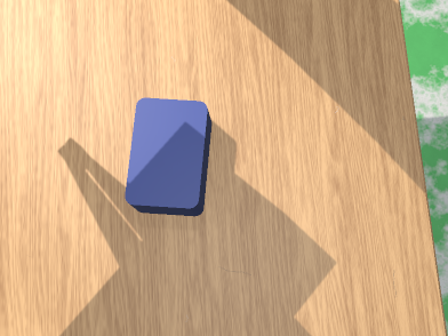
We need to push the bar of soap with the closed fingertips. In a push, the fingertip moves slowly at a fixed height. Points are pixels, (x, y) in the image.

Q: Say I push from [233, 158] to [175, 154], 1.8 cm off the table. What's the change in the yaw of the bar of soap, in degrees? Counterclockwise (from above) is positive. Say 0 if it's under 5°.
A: 0
